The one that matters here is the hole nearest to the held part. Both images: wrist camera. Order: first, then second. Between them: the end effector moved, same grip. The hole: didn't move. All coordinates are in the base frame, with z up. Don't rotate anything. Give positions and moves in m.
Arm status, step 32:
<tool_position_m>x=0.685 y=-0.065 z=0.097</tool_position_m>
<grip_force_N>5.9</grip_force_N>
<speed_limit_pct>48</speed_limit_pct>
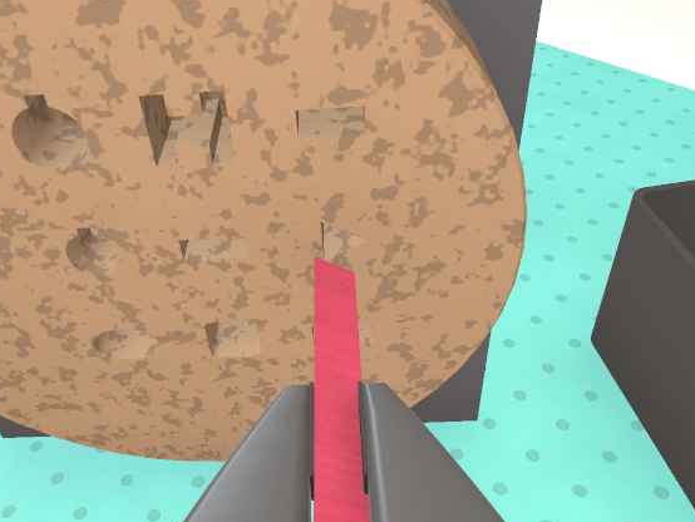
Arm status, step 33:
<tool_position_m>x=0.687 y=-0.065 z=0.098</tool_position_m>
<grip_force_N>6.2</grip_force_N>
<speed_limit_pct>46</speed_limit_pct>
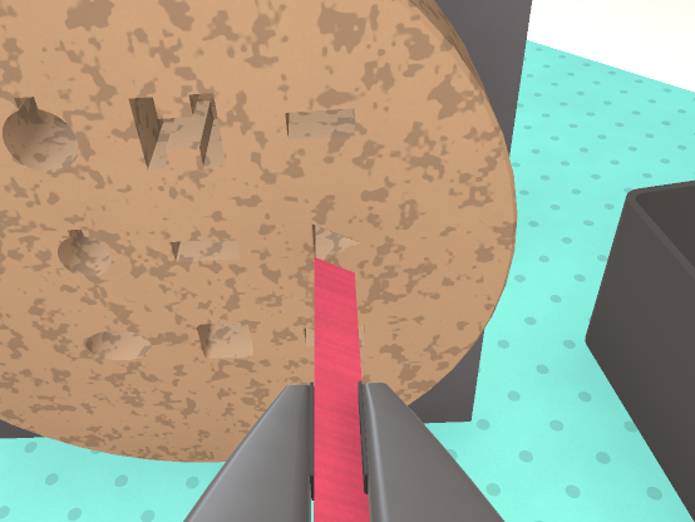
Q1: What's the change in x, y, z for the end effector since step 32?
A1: x=0.002 y=0.000 z=0.001
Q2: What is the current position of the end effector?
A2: x=0.687 y=-0.065 z=0.098
